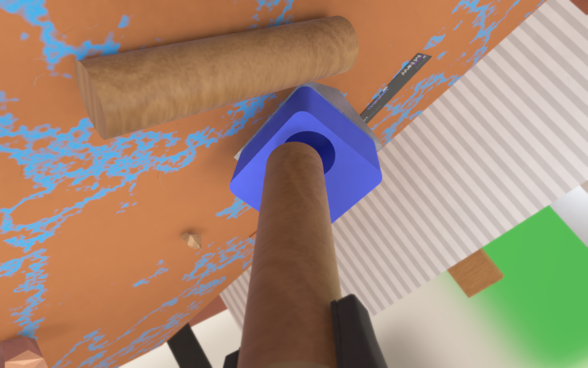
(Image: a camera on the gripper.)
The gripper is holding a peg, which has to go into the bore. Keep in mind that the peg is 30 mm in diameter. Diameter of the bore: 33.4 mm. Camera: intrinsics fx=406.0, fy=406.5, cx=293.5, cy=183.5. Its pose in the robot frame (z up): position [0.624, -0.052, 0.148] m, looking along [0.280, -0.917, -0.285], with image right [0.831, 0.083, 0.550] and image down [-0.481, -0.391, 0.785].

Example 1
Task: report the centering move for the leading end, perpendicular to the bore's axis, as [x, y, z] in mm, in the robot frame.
[2.3, -8.4, 9.2]

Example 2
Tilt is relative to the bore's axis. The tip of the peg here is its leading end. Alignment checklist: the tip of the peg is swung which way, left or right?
left

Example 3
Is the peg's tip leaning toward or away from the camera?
It's leaning away from the camera.

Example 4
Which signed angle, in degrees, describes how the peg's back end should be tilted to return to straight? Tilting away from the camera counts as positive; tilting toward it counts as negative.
+6°

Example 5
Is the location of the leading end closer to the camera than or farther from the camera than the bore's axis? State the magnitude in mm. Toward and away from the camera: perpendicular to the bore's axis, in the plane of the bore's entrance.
10.6 mm closer
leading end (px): (294, 168)
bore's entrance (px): (307, 155)
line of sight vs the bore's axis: 29 degrees
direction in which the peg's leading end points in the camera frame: [0.00, -0.47, 0.88]
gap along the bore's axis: 33.1 mm
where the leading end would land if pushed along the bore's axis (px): (297, 139)
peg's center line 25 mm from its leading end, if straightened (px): (291, 195)
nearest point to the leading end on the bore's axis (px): (305, 185)
